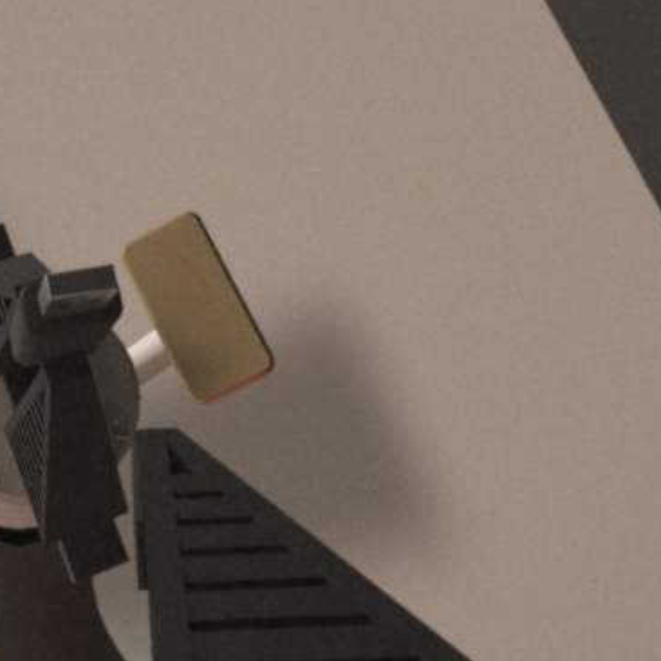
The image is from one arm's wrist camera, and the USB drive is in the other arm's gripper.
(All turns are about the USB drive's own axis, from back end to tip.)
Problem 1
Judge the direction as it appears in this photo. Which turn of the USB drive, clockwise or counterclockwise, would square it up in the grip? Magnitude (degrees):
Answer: Counterclockwise, 8 degrees
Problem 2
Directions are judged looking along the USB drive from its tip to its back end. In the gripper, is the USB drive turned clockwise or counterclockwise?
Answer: Clockwise
